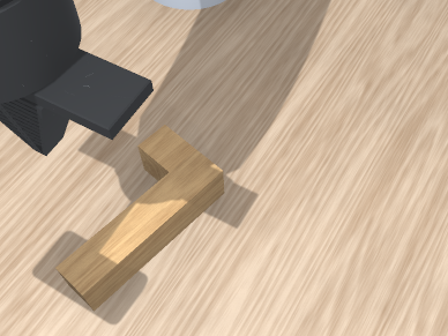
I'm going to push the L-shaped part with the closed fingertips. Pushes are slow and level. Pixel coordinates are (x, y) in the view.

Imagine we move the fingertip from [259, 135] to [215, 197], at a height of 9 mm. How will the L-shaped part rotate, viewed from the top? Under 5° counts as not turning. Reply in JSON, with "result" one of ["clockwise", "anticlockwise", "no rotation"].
{"result": "clockwise"}
